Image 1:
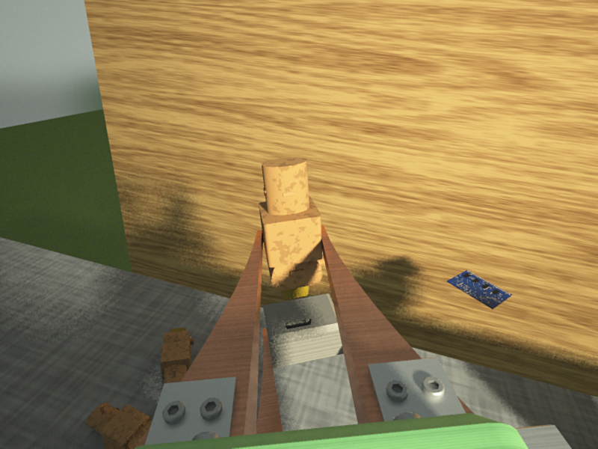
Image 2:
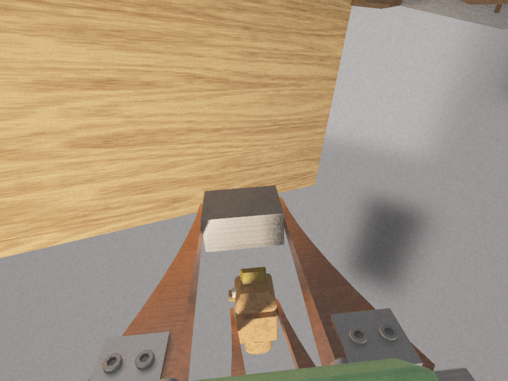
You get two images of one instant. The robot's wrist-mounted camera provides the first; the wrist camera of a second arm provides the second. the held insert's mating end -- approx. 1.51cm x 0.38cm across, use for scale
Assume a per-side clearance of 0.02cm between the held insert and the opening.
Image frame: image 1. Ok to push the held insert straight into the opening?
Yes. It's lined up and straight, so slide it straight in.
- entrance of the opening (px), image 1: [298, 324]
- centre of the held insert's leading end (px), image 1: [295, 295]
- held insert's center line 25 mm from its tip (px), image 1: [292, 254]
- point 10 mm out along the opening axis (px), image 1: [297, 309]
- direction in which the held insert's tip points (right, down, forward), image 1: [0.06, 0.87, 0.48]
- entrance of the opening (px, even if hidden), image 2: [250, 242]
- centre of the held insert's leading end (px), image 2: [252, 269]
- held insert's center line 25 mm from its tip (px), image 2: [255, 300]
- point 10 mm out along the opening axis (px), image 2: [251, 256]
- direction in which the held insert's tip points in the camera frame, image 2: [-0.05, -0.87, -0.48]
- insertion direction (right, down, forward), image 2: [-0.05, -0.87, -0.48]
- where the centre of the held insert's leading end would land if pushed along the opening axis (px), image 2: [250, 242]
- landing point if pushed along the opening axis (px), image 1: [298, 324]
